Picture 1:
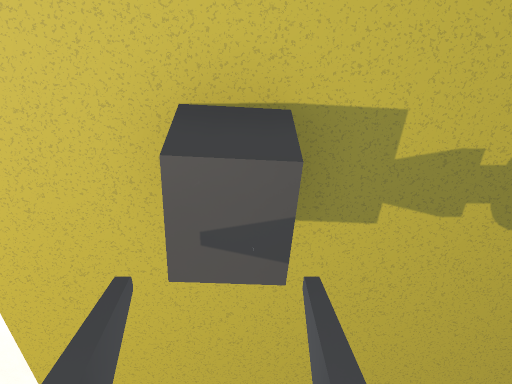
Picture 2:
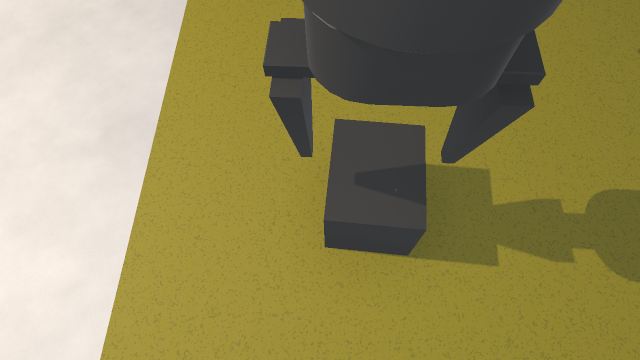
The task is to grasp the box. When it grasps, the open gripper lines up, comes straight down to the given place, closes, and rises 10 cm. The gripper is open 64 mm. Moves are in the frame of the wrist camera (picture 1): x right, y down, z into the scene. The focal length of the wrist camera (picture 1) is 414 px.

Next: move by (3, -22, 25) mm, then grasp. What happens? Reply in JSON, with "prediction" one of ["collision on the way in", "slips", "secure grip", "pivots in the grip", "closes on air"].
{"prediction": "secure grip"}

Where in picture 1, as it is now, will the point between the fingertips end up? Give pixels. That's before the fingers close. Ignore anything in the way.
(230, 218)
